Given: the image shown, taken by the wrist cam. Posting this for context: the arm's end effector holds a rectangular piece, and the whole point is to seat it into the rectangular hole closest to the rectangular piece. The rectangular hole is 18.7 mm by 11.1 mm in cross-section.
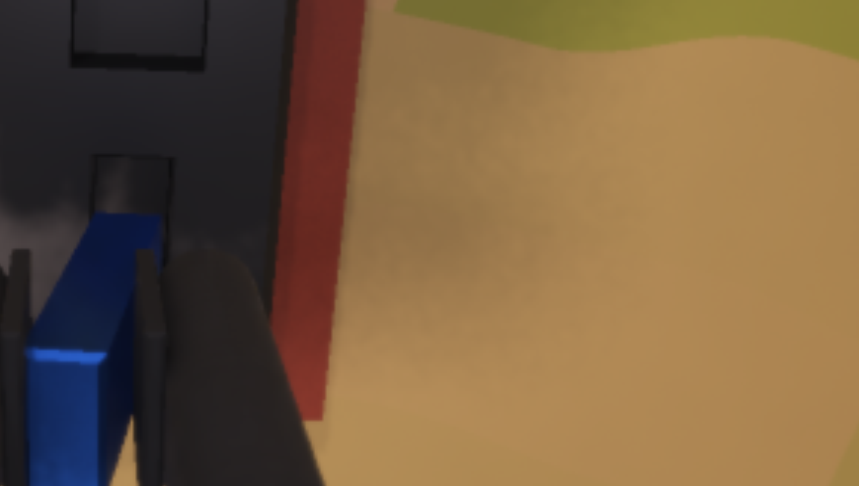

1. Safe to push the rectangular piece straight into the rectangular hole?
Not yet. Tilt the rectangular piece's rear end 7° to the right, pivoting on its tip. Shift the rectangular piece 1.4 mm toward the viewer. Then guide it straight in.

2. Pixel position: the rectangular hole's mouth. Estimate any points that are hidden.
(130, 221)

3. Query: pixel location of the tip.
(128, 270)

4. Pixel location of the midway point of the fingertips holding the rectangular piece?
(82, 338)

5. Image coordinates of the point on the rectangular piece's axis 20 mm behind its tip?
(105, 325)

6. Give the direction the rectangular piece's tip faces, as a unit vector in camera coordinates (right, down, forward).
[0.17, -0.37, 0.91]

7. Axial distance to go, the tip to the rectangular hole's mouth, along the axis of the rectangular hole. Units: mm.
17.8 mm

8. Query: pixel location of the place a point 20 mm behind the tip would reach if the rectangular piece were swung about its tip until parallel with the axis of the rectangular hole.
(126, 324)
